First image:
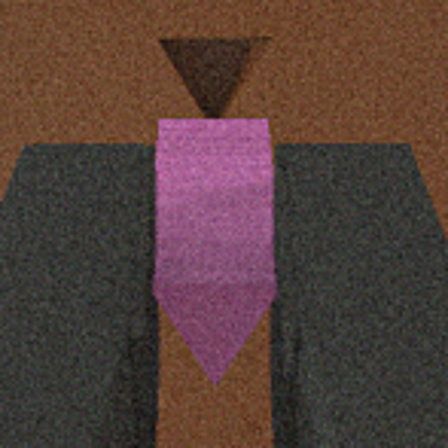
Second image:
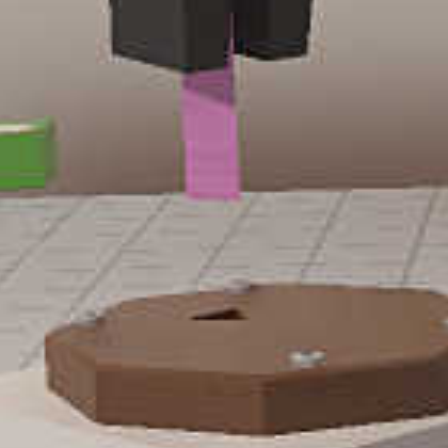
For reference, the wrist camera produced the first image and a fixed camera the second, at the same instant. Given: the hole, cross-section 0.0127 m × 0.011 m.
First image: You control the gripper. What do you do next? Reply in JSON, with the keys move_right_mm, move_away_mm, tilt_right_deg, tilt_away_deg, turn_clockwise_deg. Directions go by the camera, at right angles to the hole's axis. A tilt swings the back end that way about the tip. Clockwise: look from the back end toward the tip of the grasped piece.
{"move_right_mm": 0.1, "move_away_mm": -0.2, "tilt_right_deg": 0, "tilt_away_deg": 0, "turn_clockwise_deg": 0}
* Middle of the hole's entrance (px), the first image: [214, 69]
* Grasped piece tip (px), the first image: [213, 147]
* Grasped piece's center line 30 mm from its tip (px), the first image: [214, 284]
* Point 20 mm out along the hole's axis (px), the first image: [214, 135]
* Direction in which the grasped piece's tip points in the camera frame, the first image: [0.05, -0.44, 0.90]
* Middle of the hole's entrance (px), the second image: [223, 315]
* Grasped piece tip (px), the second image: [218, 197]
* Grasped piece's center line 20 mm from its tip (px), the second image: [213, 92]
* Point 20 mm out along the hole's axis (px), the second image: [218, 212]
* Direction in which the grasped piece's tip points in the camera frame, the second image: [0.06, 0.99, 0.15]
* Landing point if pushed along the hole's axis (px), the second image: [224, 316]
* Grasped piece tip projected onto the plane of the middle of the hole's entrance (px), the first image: [213, 71]

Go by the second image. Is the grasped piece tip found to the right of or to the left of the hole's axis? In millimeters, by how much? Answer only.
0.0 mm
